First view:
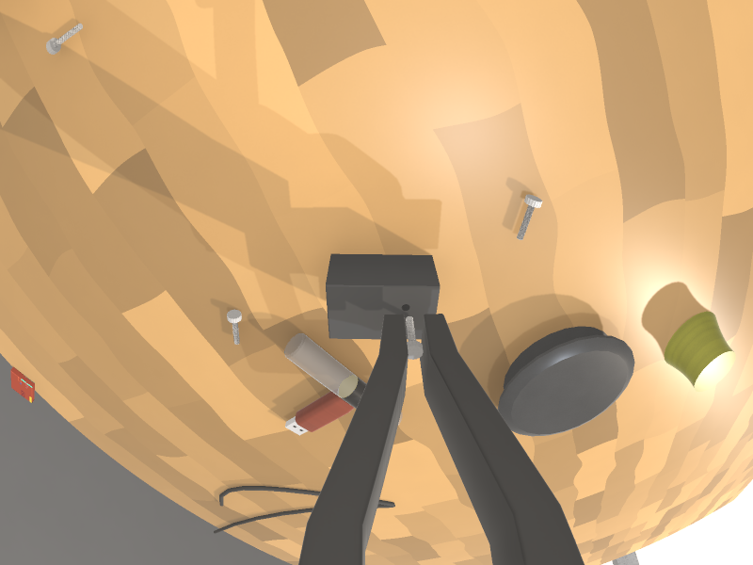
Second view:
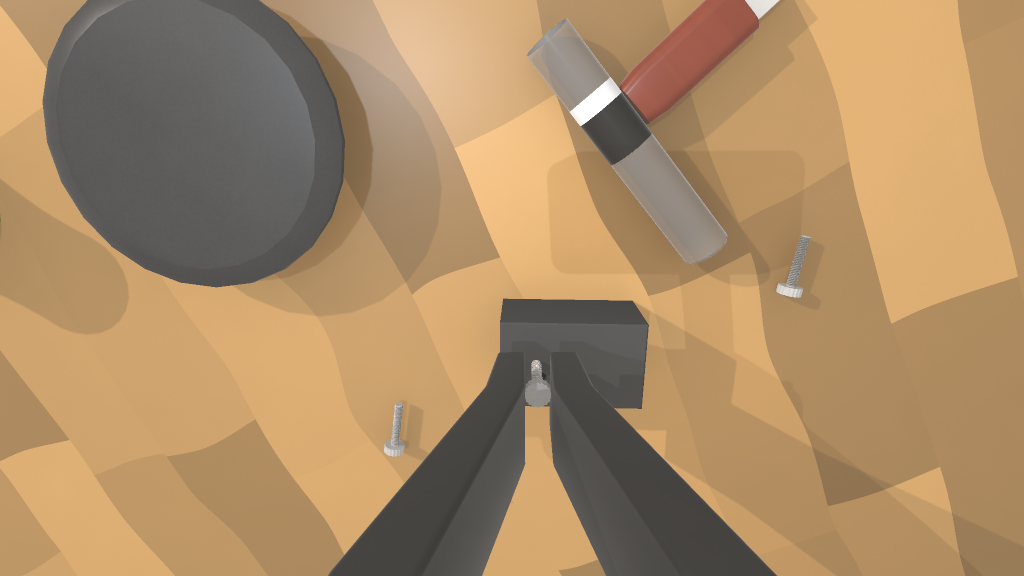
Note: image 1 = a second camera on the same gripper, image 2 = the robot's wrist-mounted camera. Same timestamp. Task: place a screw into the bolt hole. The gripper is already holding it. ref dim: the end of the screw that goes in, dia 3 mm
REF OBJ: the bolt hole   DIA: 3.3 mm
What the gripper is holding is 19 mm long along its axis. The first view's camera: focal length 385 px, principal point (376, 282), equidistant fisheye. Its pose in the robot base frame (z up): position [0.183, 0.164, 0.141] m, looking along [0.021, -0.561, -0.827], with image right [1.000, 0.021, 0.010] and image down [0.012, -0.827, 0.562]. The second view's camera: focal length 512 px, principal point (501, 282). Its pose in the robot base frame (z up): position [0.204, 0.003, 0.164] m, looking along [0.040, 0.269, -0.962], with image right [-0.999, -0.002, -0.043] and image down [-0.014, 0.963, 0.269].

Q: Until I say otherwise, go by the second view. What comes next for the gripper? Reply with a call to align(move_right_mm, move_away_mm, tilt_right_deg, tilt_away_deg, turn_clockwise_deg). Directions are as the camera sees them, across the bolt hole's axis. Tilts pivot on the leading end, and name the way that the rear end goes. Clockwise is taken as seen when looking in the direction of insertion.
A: align(1.3, 4.9, 0, 0, 0)
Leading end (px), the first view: (409, 318)
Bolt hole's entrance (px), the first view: (405, 307)
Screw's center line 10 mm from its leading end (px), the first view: (411, 335)
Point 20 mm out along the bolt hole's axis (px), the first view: (409, 342)
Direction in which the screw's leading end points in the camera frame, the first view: [-0.01, -0.56, 0.83]
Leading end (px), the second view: (536, 364)
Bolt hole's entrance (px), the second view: (541, 377)
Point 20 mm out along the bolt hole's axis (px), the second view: (543, 411)
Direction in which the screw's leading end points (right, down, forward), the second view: [0.04, -0.27, 0.96]
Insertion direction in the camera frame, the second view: [0.04, -0.27, 0.96]
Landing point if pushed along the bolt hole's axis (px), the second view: (536, 362)
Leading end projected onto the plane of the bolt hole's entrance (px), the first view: (409, 317)
